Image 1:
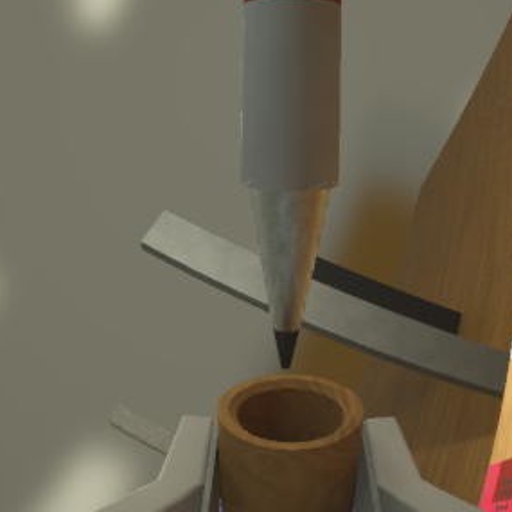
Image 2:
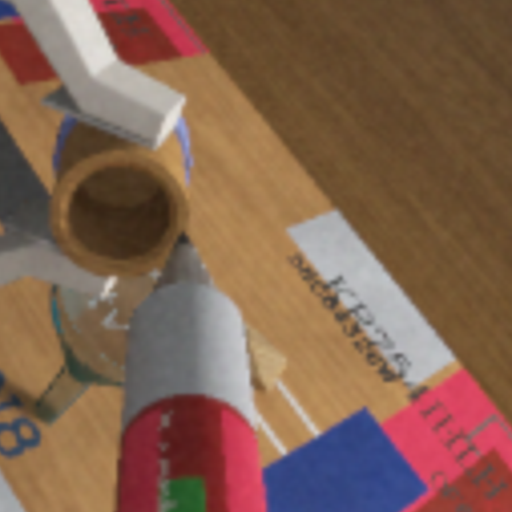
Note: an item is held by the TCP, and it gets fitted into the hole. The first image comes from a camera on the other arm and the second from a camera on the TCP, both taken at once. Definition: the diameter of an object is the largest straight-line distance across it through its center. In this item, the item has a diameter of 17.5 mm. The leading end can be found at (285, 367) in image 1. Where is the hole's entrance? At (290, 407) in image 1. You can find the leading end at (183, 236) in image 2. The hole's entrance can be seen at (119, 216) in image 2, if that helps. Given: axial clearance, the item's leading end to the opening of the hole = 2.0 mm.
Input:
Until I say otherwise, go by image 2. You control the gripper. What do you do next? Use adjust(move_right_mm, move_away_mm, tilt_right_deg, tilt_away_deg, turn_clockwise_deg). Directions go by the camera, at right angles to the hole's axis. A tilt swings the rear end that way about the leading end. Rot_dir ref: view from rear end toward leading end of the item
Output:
adjust(-11.5, -3.3, 1, 0, 0)

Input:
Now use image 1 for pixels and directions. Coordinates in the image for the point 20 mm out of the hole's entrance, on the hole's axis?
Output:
(293, 306)

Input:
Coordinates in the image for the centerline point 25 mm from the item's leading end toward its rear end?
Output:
(288, 248)

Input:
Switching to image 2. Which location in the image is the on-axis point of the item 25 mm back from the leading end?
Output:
(184, 298)

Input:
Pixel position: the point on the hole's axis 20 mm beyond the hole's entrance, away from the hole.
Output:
(116, 263)

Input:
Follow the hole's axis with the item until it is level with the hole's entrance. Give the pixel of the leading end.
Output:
(182, 232)

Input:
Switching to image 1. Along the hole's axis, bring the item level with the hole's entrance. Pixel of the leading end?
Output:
(285, 375)

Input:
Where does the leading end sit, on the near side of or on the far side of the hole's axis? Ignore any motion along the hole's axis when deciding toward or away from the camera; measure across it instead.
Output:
Far side

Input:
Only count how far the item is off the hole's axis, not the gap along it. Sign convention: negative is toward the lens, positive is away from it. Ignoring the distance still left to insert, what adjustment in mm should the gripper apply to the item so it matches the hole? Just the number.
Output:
-12
